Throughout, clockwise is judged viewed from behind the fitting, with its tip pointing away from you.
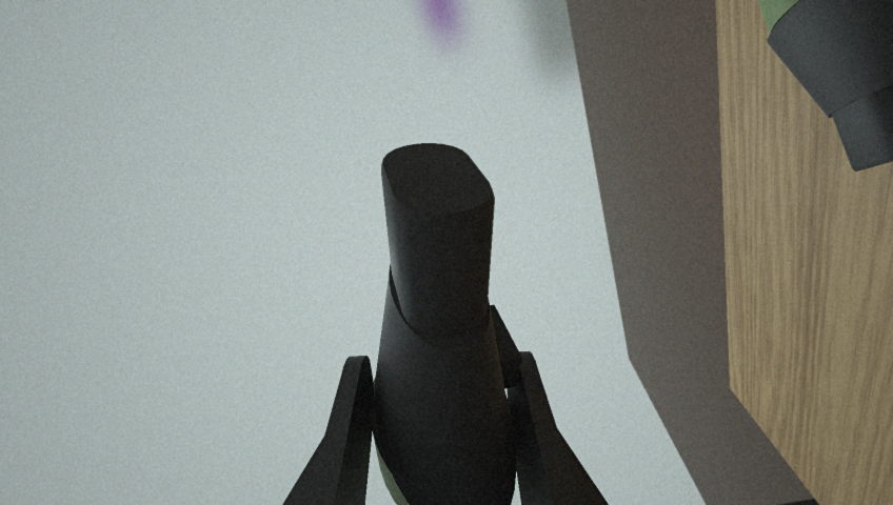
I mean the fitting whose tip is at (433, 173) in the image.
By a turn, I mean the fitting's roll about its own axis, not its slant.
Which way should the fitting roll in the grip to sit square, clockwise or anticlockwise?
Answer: Anticlockwise
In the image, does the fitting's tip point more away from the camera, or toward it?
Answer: Toward
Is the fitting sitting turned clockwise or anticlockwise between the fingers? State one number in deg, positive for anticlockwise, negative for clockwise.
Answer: -13.5
